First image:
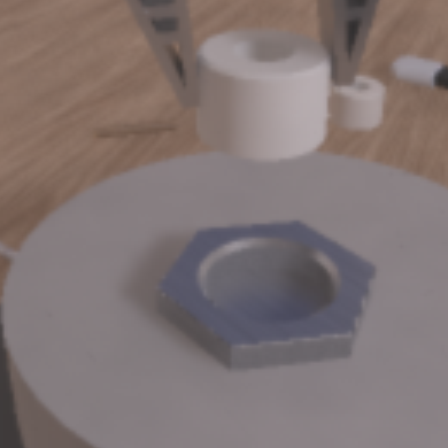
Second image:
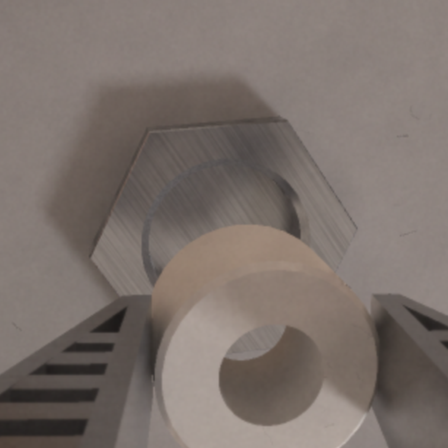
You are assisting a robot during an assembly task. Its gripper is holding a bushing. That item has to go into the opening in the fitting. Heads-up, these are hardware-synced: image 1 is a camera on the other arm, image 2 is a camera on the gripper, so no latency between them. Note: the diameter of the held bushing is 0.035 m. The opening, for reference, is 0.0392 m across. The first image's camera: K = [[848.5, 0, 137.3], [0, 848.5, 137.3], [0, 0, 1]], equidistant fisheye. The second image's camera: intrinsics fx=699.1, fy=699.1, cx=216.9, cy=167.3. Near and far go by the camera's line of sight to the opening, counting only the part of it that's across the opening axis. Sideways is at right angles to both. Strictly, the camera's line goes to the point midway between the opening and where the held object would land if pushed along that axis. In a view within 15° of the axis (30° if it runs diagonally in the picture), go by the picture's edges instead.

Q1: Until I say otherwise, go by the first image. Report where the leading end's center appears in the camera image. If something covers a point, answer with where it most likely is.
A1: (260, 129)

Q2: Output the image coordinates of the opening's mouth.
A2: (269, 277)

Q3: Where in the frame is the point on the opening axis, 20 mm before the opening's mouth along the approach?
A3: (273, 221)

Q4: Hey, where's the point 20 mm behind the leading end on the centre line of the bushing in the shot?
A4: (263, 60)

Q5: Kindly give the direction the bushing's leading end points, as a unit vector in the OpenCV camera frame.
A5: [0.03, 0.89, 0.45]

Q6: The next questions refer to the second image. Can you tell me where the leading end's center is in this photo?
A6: (243, 318)

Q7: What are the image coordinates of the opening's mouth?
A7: (227, 243)

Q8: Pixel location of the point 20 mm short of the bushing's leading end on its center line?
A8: (267, 367)

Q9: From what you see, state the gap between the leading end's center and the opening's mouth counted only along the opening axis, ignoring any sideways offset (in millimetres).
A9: 49.8 mm

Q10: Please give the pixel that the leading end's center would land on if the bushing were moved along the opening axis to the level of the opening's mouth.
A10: (207, 243)

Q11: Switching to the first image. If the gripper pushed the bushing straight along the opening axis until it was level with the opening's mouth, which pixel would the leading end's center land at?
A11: (253, 277)

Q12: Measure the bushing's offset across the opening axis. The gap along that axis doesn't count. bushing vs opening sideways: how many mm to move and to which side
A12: 5.0 mm, right

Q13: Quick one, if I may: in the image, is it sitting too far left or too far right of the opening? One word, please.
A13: left

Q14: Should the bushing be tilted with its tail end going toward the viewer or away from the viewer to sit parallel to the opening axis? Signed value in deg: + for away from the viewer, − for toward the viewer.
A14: 0

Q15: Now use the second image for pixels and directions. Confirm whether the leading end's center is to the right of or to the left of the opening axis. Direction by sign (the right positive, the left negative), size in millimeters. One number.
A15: -4.4
